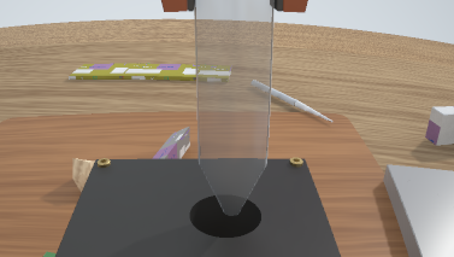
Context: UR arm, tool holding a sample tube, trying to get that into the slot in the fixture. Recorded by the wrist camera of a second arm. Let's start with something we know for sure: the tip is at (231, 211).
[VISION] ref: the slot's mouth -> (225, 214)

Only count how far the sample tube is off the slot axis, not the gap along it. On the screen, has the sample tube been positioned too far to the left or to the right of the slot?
It has been positioned too far to the right.

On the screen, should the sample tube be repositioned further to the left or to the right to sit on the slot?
It should be repositioned further to the left.

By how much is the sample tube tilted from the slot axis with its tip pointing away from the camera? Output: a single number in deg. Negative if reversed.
-0.8

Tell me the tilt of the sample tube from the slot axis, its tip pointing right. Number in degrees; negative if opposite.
0.4

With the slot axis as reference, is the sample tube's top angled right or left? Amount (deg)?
0.4° left
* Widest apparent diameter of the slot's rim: 72 px
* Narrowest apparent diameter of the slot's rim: 43 px
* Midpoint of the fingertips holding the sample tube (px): (233, 7)
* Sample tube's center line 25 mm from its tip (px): (232, 153)
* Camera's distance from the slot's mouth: 16.7 cm
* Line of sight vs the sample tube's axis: 54.8°
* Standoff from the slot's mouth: 2 mm
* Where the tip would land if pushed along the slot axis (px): (231, 214)
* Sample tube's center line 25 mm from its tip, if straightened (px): (233, 153)
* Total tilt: 0.9°
